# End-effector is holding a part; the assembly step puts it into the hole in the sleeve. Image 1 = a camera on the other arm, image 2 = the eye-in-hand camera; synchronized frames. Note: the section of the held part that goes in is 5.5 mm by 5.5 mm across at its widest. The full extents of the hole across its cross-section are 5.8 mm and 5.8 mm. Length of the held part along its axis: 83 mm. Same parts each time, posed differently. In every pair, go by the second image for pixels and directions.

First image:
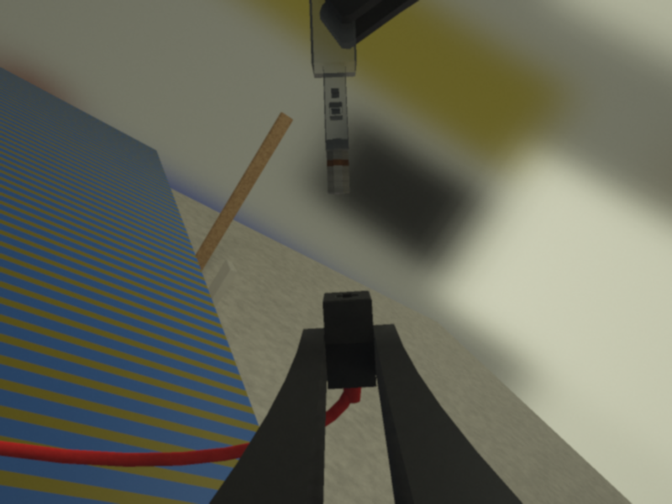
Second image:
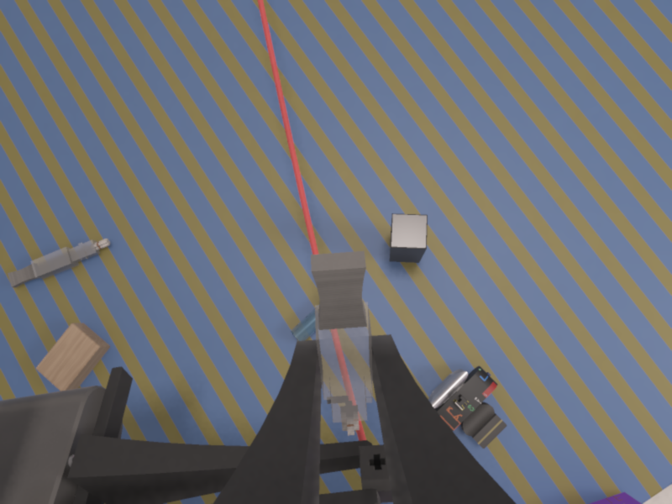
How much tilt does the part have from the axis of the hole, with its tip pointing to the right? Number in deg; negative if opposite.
-1
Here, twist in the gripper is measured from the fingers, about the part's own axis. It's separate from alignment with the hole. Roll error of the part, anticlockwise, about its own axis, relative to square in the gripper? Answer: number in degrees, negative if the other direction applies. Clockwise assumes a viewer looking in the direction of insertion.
0

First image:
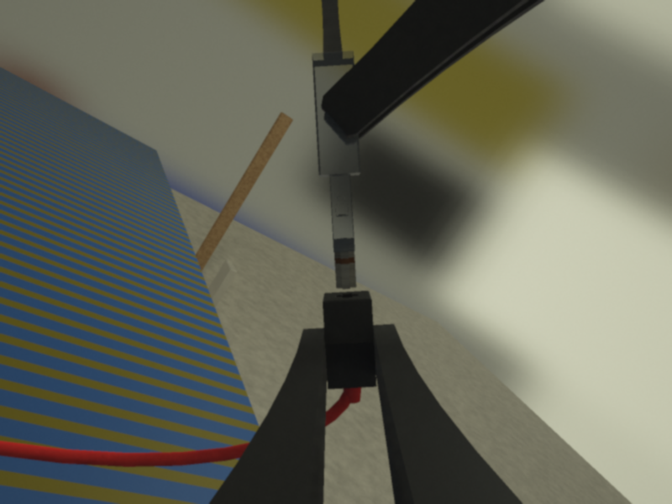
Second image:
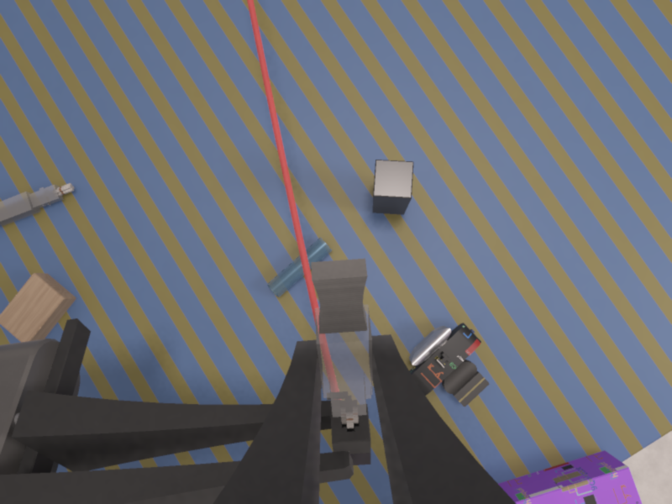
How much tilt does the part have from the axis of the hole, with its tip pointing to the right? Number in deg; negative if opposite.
0
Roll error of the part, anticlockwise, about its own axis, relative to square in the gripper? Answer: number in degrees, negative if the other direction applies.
0
